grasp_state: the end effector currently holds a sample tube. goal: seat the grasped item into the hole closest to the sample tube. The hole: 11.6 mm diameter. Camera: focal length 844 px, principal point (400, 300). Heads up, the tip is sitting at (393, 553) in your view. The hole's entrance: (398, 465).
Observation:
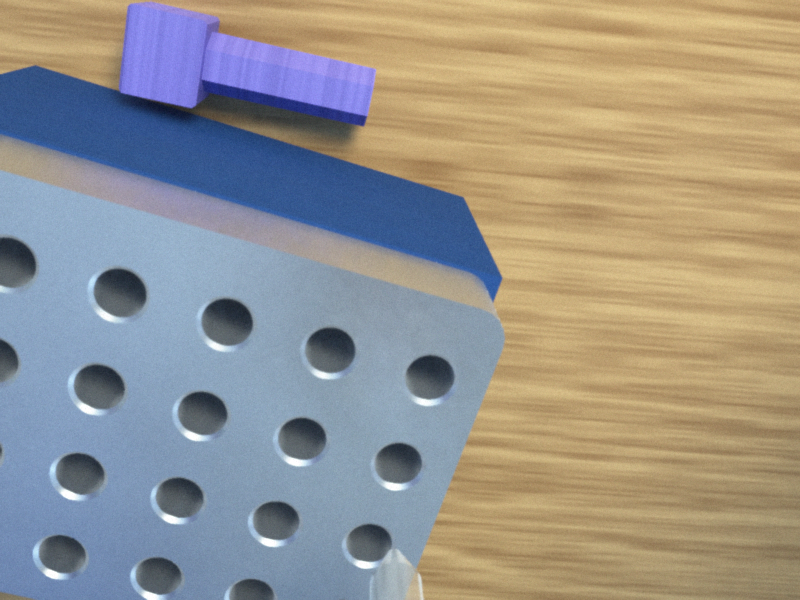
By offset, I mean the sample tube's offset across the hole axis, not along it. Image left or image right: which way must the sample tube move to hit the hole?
Image right
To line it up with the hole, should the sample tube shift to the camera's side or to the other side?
the other side
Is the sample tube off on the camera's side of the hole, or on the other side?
the camera's side
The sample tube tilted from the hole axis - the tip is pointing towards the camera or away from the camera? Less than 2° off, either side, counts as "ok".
ok
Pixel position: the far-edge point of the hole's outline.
(399, 486)
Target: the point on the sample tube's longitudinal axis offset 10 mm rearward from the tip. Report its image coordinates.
(395, 586)
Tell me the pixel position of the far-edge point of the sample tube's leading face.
(394, 558)
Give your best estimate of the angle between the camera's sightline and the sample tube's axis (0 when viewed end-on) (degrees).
37.5
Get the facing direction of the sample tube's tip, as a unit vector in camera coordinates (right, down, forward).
[-0.05, -0.35, 0.93]
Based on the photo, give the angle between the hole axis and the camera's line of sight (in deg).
31.9
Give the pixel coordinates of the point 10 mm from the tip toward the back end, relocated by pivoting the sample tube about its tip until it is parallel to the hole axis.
(395, 586)
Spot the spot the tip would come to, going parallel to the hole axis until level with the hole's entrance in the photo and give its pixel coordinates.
(388, 463)
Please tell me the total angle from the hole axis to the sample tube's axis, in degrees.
0.1
